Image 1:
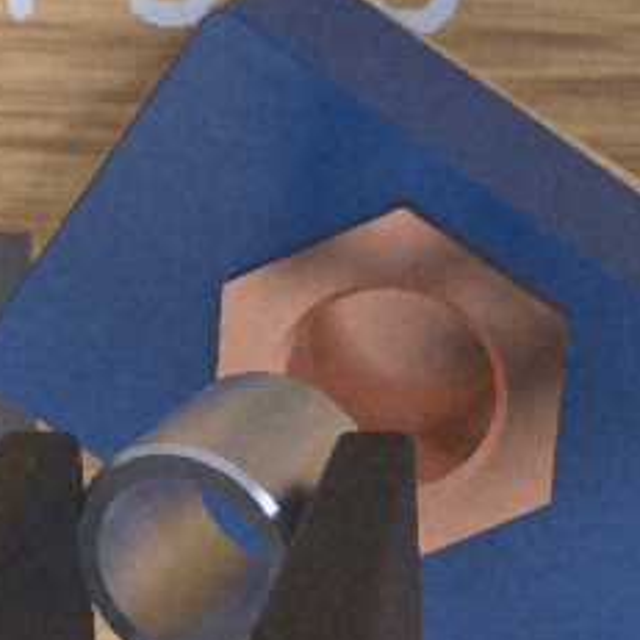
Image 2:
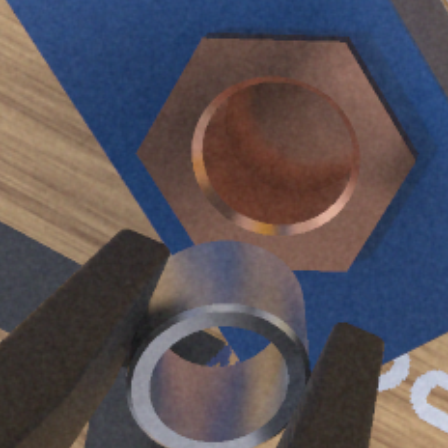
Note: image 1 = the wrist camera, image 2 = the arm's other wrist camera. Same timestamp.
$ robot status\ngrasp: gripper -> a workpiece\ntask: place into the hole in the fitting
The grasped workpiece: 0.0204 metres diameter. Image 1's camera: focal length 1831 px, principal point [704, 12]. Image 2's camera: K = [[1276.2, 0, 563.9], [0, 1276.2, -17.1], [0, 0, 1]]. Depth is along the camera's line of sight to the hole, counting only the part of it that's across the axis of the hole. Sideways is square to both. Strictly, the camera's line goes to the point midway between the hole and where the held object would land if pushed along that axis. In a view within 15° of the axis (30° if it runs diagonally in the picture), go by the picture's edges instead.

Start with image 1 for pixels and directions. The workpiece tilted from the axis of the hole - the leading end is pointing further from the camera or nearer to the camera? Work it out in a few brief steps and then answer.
Leading end at [274, 481]
10 mm back along its center line: [215, 536]
If it were straight, that would be at [246, 537]
The difference has a component of 13.6 px further from the camera
At about 11.21 px/mm, that's 13.6 / 11.21 = 1.2 mm
Its back end leans asin(1.2 / 10) = 7° that way, so its leading end points nearer to the camera
Answer: Nearer
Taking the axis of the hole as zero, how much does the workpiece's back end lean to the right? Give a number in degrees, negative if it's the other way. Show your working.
Leading end at [274, 481]
10 mm back along its center line: [215, 536]
If it were straight, that would be at [246, 537]
The difference has a component of 28.7 px to the left
At about 12.34 px/mm, that's 28.7 / 12.34 = 2.3 mm
Its back end leans asin(2.3 / 10) = 13° that way, so its leading end points to the right
Answer: -13
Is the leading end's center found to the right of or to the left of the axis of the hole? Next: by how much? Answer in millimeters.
6.4 mm left
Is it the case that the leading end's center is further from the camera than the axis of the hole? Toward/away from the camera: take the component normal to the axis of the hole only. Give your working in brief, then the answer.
Image 1: leading end at [274, 481], hole at [388, 395]
Image 2: leading end at [220, 313], hole at [276, 157]
Let g be the gap along the axis, d the offset away from image 1's camera, and s the offset to the right in image 1
s ≈ -6.4 mm
In image 1 it looks 10.3 mm out along the axis: 0.43 g + 0.9 d + 0.03 s = 10.3
In image 2 it looks 19.7 mm out along the axis: 0.4 g - 0.88 d - 0.27 s = 19.7
Solving: g = 34.4 mm, d = -4.8 mm
Answer: No
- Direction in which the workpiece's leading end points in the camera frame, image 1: [0.26, -0.21, 0.94]
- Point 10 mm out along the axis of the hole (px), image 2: [260, 181]
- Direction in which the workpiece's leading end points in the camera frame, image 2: [-0.24, -0.31, 0.92]
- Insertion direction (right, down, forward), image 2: [0.00, -0.21, 0.98]
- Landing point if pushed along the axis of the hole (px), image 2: [281, 207]
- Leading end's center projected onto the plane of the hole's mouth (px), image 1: [349, 333]
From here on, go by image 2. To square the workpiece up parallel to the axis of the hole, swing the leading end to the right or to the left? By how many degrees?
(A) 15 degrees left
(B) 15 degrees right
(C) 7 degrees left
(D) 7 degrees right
B
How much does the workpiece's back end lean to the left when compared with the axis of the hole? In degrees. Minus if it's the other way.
-15
